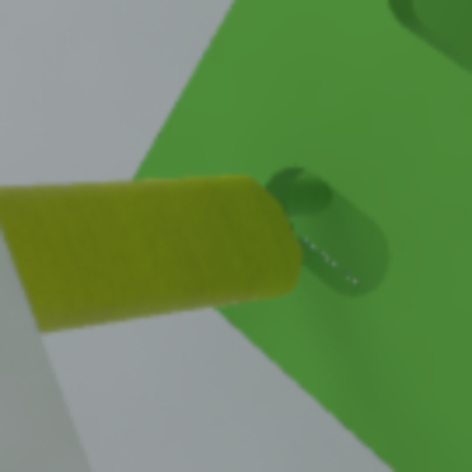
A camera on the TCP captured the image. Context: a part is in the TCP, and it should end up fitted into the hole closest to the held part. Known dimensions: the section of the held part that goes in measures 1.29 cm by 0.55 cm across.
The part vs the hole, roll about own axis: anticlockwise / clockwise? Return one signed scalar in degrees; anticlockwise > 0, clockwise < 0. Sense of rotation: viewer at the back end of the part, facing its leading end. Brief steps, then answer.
Across its leading end, its midline runs from [262, 199] to [294, 267]
Matched to the hole, that would run from [251, 210] to [306, 256]
So it's rolled about 27° clockwise
Final answer: -27
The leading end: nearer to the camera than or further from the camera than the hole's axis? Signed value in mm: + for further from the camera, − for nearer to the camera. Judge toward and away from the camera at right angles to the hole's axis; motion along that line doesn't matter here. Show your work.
Leading end at [278, 232], hole at [323, 230]
Gap along the axis ≈ 3.3 mm
Pushed straight in, it lands at [294, 231]
Its miss has a component of 28.9 px further from the camera
Scale that way ≈ 8.43 px/mm
Offset = 28.9 / 8.43 = 3.4 mm
Final answer: +3.4
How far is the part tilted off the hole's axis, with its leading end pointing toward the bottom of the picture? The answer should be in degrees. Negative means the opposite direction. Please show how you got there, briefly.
Leading end at [278, 232]
30 mm back along its center line: [115, 249]
If it were straight, that would be at [116, 250]
The difference has a component of 1.5 px toward the top of the picture
At about 11.32 px/mm, that's 1.5 / 11.32 = 0.1 mm
Its back end leans asin(0.1 / 30) = 0° that way
Final answer: 0
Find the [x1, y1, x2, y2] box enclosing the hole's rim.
[260, 167, 389, 296]
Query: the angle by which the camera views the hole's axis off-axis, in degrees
28
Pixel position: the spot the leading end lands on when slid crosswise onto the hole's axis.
[307, 232]
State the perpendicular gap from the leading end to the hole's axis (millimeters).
3.4
